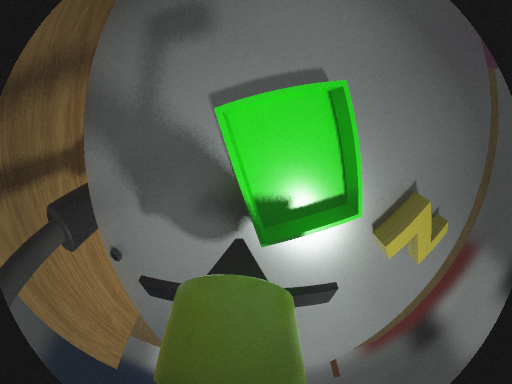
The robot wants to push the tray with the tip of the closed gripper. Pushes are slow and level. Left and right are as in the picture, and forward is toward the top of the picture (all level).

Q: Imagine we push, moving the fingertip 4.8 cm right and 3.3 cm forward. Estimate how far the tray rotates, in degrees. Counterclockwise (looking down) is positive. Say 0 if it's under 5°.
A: 27

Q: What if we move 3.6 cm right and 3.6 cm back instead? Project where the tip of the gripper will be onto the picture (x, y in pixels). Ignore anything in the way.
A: [277, 267]

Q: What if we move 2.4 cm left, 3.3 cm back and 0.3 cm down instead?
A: [217, 263]

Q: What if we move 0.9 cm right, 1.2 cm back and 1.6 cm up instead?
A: [250, 262]

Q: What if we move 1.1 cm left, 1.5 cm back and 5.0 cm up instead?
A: [221, 297]

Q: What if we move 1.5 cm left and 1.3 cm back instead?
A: [224, 250]
